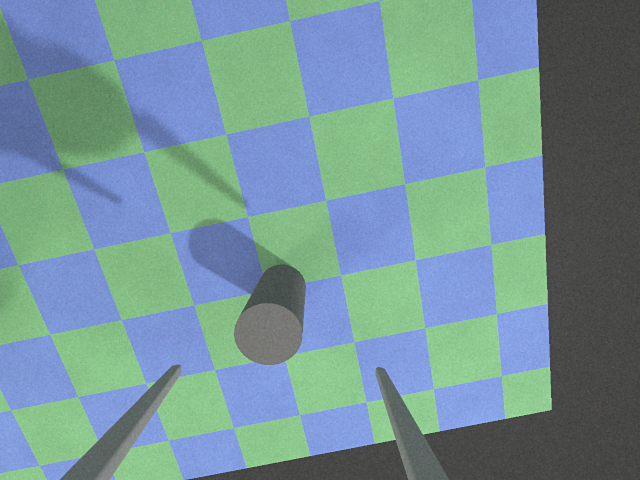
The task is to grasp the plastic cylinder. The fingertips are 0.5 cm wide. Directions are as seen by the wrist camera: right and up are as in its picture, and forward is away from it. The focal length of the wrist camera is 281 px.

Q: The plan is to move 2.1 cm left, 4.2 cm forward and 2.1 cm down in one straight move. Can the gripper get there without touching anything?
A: Yes.
